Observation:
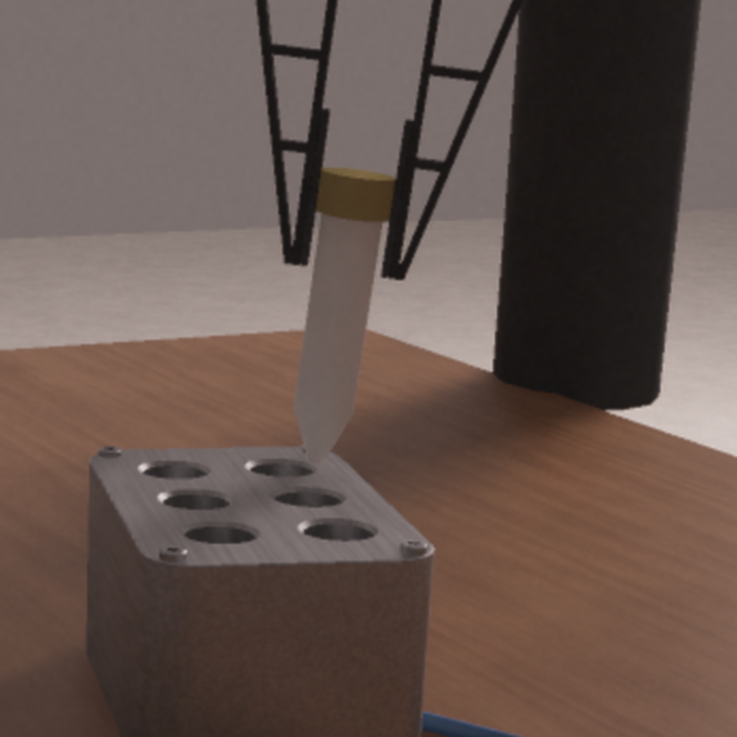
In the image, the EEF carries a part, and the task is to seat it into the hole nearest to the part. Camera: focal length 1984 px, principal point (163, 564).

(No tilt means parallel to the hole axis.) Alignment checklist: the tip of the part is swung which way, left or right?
left
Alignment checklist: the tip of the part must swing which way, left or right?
right
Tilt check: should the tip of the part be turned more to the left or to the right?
right
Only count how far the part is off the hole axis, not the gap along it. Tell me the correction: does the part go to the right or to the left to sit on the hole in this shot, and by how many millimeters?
To the left, 7.9 millimeters
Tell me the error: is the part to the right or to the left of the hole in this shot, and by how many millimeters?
To the right, 7.9 millimeters
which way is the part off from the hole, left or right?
right
